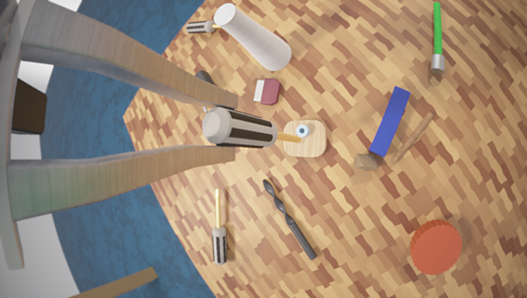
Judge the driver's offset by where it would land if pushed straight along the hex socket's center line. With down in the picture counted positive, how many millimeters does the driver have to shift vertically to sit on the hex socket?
-8.7 mm
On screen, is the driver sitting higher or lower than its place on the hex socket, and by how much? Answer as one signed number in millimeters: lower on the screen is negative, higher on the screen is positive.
-8.7 mm
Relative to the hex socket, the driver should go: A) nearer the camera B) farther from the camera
B
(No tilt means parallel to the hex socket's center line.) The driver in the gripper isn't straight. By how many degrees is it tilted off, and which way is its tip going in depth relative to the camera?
4°, tip toward the camera
